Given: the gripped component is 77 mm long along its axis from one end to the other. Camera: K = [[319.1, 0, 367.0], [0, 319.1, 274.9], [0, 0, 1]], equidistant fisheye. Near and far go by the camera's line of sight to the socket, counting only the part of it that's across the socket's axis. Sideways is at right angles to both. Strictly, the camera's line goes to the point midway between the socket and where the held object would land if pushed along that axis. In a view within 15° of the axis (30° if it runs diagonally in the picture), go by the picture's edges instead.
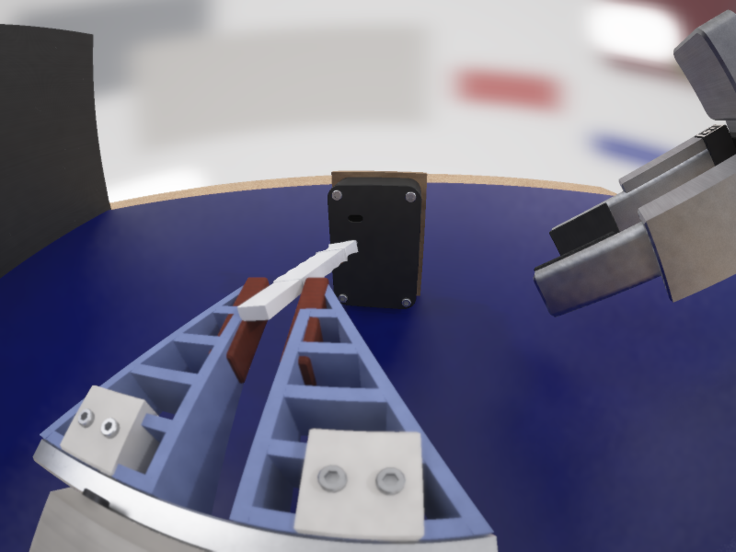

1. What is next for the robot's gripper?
Tilt the gripped component's rear end 10.1° to the right and 4.9° further from the camera, pivoting on its tip. Roll it 12.5° clockwise, as seen from its rear end. Shift the gripped component 3.8 mm to the left and 2.3 mm nearer to the camera. Then slide it straight in.
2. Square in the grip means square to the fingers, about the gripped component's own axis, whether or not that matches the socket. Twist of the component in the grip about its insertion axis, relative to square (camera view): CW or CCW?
CCW
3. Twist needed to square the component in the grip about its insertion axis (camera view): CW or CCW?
CW
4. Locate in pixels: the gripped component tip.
[350, 243]
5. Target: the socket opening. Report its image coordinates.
[355, 218]
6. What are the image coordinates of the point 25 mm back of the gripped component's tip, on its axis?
[330, 257]
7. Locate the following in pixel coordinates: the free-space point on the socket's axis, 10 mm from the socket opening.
[351, 224]
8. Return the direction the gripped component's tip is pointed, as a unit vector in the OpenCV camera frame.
[0.26, -0.31, 0.92]
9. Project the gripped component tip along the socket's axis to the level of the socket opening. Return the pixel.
[359, 225]
